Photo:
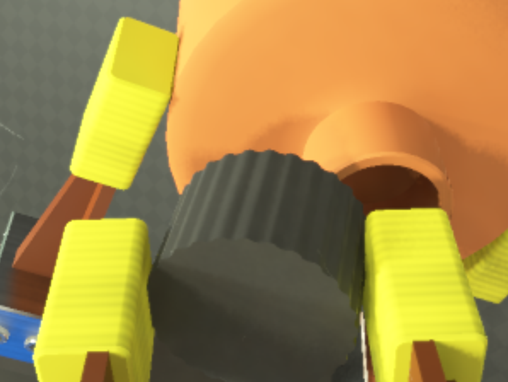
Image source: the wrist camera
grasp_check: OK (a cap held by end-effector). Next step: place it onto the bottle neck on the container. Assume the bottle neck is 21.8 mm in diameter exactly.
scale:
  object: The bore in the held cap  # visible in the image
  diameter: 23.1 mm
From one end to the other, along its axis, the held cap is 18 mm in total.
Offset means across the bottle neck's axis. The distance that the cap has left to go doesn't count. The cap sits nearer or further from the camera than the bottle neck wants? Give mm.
Nearer, 3.3 mm.
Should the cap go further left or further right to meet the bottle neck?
right
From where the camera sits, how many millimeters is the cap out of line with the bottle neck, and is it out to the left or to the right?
16.0 mm, to the left
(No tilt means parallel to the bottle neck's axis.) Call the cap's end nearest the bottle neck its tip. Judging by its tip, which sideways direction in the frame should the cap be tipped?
Left
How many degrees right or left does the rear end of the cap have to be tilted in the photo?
12° right.
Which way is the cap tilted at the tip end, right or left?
Right
